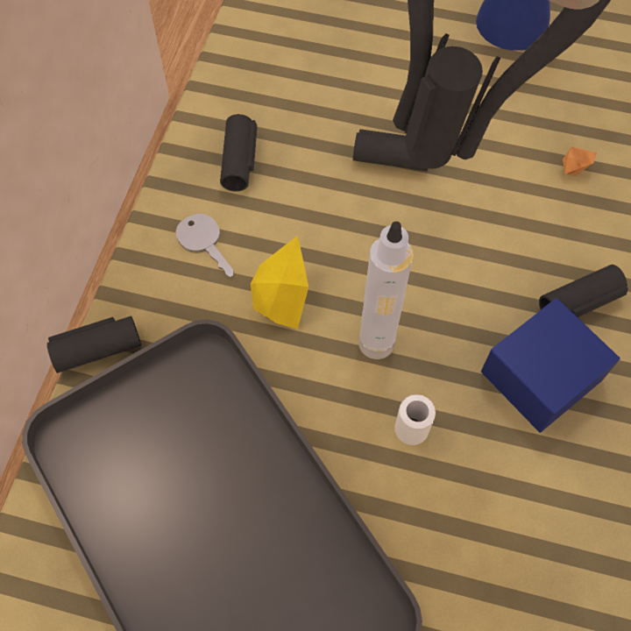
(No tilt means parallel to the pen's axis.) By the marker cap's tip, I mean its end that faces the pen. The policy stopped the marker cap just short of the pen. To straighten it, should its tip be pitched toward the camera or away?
Its tip should be pitched toward the camera.
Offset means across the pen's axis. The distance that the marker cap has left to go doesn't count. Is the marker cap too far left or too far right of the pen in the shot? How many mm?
Right, 7 mm
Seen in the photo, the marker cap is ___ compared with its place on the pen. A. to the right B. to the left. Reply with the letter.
A
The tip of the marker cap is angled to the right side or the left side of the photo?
It is angled to the left side.
